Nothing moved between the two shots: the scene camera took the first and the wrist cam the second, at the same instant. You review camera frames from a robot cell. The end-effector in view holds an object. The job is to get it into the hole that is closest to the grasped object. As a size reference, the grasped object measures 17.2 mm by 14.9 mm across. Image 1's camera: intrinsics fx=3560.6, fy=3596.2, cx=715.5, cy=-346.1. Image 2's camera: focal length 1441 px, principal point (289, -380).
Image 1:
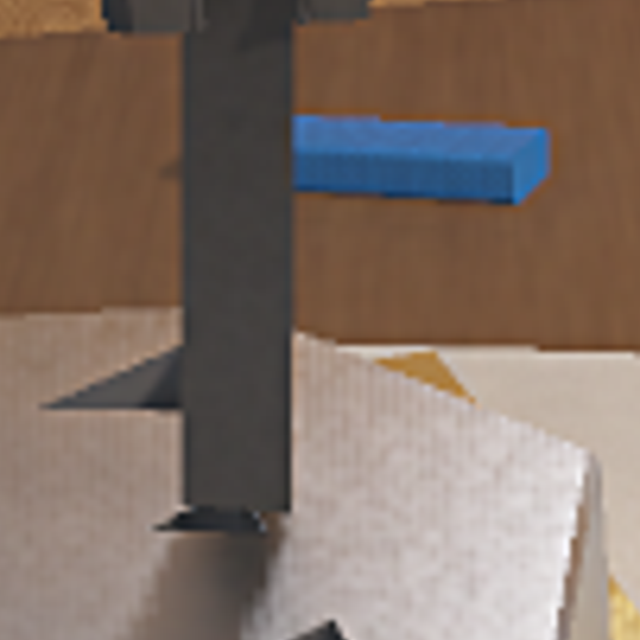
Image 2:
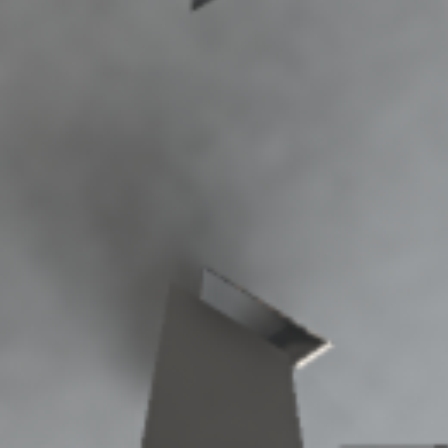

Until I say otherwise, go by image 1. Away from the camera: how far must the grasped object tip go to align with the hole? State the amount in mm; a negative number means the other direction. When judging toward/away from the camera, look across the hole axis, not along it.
-1.2
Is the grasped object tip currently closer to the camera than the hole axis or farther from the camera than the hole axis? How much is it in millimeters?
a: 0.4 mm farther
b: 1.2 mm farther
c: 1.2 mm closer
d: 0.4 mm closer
b
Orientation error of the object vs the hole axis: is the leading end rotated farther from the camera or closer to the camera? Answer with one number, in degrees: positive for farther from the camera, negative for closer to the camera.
-1
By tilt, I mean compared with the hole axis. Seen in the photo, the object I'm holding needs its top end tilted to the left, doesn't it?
Yes
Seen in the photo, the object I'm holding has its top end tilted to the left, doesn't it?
No
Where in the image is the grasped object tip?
(246, 496)
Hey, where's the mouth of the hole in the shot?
(217, 515)
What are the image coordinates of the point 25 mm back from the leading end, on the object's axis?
(246, 333)
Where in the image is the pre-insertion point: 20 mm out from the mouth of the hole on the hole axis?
(205, 387)
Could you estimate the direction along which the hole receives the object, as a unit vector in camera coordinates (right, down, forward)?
[0.06, 0.98, 0.19]
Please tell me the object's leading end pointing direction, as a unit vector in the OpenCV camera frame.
[-0.02, 0.99, 0.16]
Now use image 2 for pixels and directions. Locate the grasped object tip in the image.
(209, 355)
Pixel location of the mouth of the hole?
(244, 346)
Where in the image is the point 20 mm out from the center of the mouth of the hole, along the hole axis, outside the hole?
(262, 393)
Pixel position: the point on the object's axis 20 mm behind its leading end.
(206, 405)
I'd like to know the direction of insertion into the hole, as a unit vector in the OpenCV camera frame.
[-0.13, 0.23, 0.97]
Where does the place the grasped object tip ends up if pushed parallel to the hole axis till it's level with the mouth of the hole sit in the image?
(208, 351)
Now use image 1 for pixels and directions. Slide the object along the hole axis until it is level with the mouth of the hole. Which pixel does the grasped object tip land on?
(247, 508)
